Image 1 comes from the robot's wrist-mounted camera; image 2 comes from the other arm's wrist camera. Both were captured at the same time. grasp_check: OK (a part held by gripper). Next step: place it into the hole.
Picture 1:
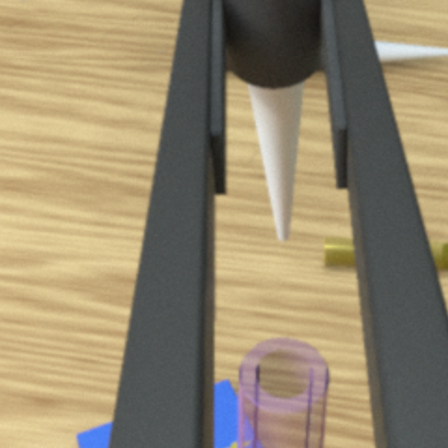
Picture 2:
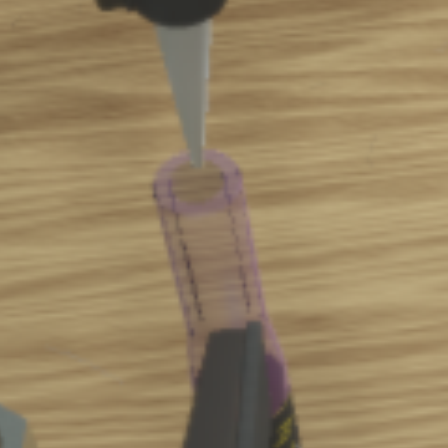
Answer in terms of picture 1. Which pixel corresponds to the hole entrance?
(284, 373)

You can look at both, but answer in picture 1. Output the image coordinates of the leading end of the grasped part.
(283, 236)

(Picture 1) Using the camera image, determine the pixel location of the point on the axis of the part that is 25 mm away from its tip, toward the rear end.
(278, 128)

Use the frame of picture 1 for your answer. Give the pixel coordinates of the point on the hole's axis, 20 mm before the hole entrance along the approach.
(288, 298)

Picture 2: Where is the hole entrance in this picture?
(196, 181)

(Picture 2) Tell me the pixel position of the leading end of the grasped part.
(197, 163)

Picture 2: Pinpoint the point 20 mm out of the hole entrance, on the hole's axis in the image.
(180, 105)

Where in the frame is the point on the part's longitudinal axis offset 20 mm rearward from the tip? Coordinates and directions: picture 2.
(188, 81)

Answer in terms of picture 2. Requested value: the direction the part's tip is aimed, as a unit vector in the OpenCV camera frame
[-0.02, 0.57, 0.82]

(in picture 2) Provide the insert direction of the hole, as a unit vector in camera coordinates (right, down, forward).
[0.05, 0.57, 0.82]

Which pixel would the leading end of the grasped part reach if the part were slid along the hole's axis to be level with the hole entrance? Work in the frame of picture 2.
(213, 238)

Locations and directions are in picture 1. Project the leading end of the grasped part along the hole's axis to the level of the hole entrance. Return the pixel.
(280, 311)

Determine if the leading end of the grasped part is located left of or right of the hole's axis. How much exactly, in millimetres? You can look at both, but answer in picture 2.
0.8 mm right

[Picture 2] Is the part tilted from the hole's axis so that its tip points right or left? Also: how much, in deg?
3.9° left

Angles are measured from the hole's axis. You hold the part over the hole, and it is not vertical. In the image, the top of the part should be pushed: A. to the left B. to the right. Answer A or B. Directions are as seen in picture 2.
A

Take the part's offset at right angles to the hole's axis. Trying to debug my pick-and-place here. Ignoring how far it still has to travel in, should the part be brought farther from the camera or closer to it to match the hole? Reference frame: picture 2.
Farther

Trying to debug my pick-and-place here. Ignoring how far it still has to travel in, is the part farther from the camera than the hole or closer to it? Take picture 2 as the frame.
Closer

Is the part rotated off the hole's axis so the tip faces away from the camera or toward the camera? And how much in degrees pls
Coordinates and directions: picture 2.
1.3° away
